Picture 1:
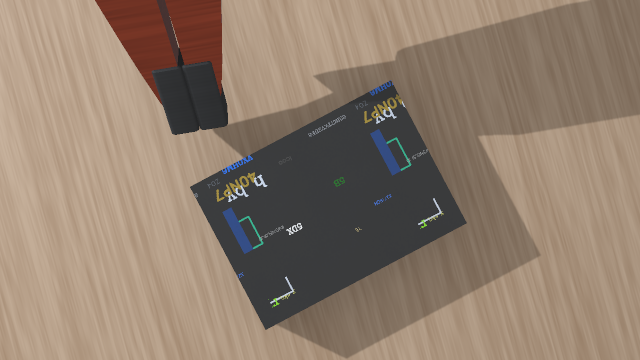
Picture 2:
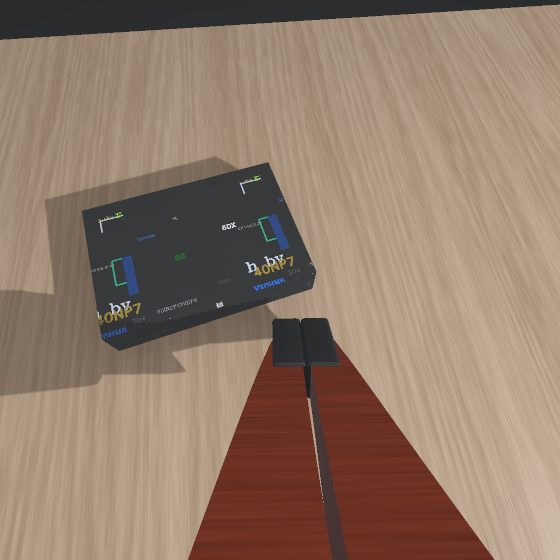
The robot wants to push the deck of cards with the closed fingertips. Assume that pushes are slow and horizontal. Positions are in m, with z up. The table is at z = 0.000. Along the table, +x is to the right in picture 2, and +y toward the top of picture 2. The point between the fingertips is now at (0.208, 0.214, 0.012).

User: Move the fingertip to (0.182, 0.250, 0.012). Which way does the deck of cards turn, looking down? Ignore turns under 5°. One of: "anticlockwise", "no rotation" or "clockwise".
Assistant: anticlockwise

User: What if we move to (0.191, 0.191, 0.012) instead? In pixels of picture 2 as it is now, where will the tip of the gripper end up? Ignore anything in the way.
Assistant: (250, 398)

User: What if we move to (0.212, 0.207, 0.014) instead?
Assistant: (312, 349)
